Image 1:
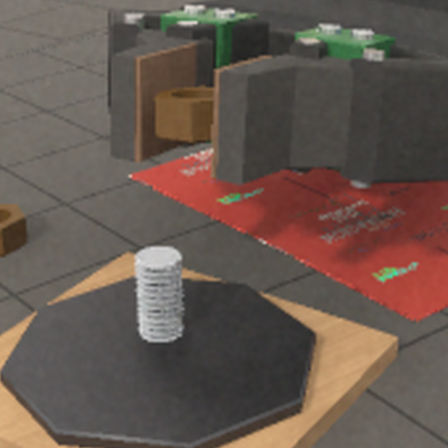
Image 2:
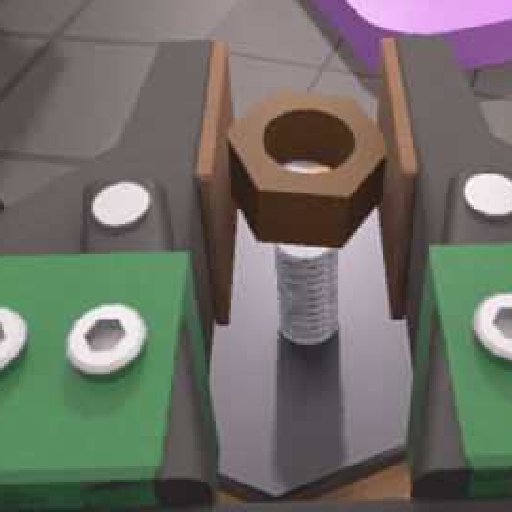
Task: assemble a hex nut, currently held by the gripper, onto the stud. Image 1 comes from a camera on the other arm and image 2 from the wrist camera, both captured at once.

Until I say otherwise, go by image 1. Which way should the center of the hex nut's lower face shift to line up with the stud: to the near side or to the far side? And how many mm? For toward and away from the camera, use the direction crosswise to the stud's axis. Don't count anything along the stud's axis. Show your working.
Image 1: leading end at (197, 133), stud at (158, 255)
Image 2: leading end at (304, 192), stud at (306, 235)
Let g be the gap along the axis, d the offset away from image 1's camera, and s the offset to the right in image 1
s ≈ 9.0 mm
In image 1 it looks 25.7 mm out along the axis: 0.89 g + 0.46 d - 0.01 s = 25.7
In image 2 it looks 4.8 mm out along the axis: 0.73 g - 0.57 d - 0.38 s = 4.8
Solving: g = 21.9 mm, d = 13.7 mm
Answer: Near side, 13.7 mm
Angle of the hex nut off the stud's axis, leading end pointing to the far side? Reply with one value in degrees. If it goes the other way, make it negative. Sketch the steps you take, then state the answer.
If it were straight, the hex nut would be seen about 69° from end-on
It's seen about 77° from end-on
Its rear end leans 77 - 69 = 8° to the far side, so its leading end points to the near side
Answer: -8
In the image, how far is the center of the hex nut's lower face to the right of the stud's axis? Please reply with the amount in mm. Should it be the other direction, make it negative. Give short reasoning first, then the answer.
Leading end at (197, 133), stud at (158, 255)
Gap along the axis ≈ 22.1 mm
Pushed straight on, it lands at (199, 226)
Its miss has a component of 42.1 px right
Scale that way ≈ 4.67 px/mm
Offset = 42.1 / 4.67 = 9.0 mm
Answer: 9.0
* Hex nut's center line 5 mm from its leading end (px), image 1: (197, 110)
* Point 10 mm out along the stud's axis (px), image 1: (156, 212)
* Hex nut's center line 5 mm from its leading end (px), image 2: (306, 162)
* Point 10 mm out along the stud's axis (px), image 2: (304, 182)
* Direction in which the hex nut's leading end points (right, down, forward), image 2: [-0.07, 0.79, 0.60]
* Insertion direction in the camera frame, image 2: [0.01, 0.86, 0.51]
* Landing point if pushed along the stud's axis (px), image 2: (308, 322)
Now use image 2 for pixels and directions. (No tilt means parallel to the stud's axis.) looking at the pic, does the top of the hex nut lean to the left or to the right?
right
